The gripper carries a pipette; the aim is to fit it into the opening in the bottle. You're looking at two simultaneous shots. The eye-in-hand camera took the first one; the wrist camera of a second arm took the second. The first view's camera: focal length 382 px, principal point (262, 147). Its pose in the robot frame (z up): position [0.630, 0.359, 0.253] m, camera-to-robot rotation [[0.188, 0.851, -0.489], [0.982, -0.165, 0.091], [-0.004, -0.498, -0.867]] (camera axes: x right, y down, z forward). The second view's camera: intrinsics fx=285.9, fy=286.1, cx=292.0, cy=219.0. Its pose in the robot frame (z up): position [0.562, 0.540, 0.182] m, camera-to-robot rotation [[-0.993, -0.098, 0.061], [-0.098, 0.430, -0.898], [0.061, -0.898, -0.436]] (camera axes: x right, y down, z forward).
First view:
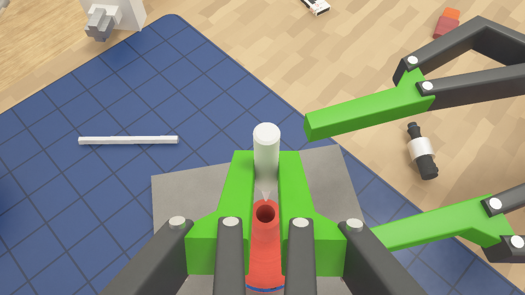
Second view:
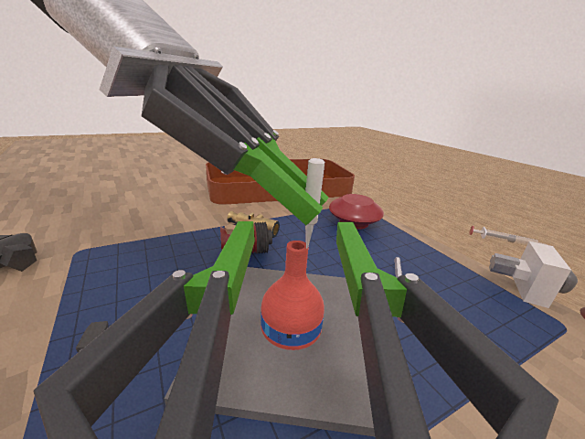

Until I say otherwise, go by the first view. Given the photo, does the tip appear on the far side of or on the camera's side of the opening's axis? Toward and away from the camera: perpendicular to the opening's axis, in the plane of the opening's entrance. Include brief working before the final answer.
The first view: tip at (265, 200), opening at (265, 213)
The second view: tip at (307, 247), opening at (297, 245)
Let g be the gap along the axis, d the offset away from the first view's camera, and s the offset to the right in the first view
s ≈ 0.1 mm
In the first view it looks 6.3 mm out along the axis: 0.34 g + 0.94 d = 6.3
In the second view it looks -0.7 mm out along the axis: 0.86 g - 0.12 d - 0.5 s = -0.7
Solving: g = 0.2 mm, d = 6.6 mm
Answer: Far side
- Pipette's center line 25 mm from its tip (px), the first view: (266, 177)
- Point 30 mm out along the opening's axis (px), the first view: (265, 187)
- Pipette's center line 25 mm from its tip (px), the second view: (310, 214)
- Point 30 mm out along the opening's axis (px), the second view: (300, 205)
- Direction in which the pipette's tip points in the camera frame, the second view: [-0.07, 0.90, 0.44]
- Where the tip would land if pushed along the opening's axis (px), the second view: (307, 248)
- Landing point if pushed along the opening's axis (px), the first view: (265, 200)
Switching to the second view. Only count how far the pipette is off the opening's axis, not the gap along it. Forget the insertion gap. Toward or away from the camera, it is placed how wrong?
Too much toward the camera
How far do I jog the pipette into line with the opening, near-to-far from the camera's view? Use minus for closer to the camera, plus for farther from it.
+1.6 mm
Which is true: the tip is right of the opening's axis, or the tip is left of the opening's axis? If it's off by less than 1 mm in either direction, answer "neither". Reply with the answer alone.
Right
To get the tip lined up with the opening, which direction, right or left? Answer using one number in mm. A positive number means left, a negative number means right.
6.5
